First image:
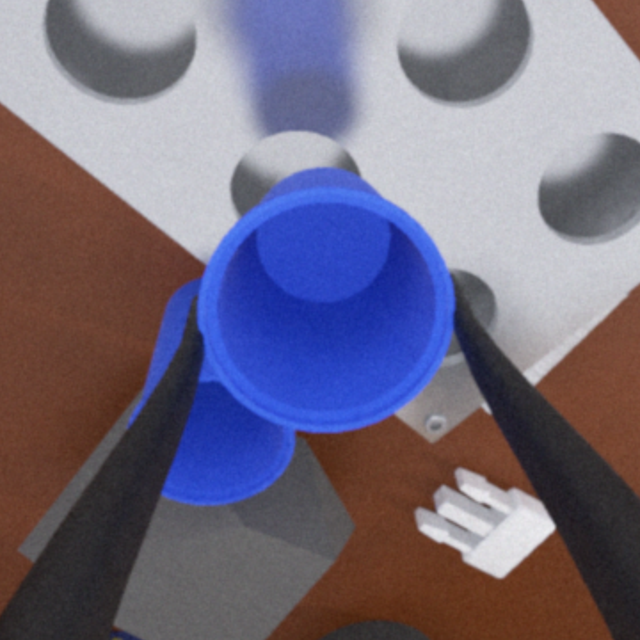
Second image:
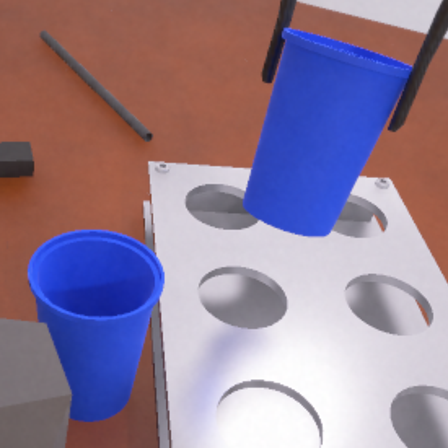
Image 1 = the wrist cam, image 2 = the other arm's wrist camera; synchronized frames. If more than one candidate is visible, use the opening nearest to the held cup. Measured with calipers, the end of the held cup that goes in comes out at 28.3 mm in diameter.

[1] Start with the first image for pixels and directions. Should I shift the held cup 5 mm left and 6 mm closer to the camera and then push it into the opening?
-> Not yet. That move goes the wrong way. Swing the held cup's rear end 17° farther from the camera, pivoting on its tip. Shift the held cup 5 mm left and 6 mm farther from the camera. Then push it straight in.
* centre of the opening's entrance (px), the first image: (297, 192)
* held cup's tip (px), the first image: (323, 237)
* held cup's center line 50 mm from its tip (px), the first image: (328, 312)
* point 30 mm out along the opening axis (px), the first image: (303, 258)
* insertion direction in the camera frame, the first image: [-0.16, -0.48, 0.86]
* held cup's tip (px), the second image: (286, 216)
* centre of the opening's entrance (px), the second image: (242, 296)
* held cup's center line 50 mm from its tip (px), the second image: (349, 49)
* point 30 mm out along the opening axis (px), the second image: (262, 224)
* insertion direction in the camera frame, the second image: [-0.11, 0.73, 0.68]
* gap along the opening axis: 33 mm
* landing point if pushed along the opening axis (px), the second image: (262, 293)
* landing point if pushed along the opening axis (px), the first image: (314, 167)
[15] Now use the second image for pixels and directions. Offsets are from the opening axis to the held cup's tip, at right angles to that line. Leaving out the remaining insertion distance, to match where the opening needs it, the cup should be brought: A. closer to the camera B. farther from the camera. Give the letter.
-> A
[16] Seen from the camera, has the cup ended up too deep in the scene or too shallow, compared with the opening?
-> Too deep
